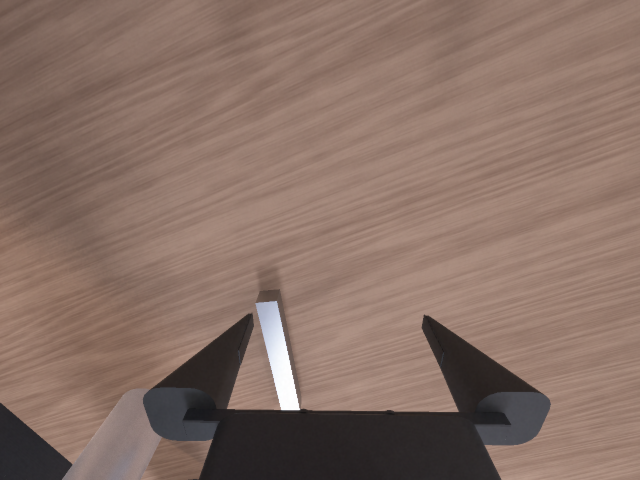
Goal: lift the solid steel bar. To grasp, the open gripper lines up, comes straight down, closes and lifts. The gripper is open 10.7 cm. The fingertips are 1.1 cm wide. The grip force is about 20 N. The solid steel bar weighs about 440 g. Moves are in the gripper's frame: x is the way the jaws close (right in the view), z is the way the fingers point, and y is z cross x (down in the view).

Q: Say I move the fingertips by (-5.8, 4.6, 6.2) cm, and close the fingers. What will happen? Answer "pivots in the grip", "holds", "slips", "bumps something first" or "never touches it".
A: never touches it

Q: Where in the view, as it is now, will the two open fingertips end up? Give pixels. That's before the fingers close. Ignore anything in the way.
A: (208, 315) and (327, 316)

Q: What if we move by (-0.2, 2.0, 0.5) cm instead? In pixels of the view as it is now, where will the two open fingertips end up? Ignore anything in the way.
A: (254, 339) and (412, 340)

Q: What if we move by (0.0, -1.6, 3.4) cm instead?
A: (261, 270) and (410, 271)

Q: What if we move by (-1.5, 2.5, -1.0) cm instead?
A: (230, 360) and (398, 362)

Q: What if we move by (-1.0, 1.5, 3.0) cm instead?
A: (250, 310) and (393, 311)
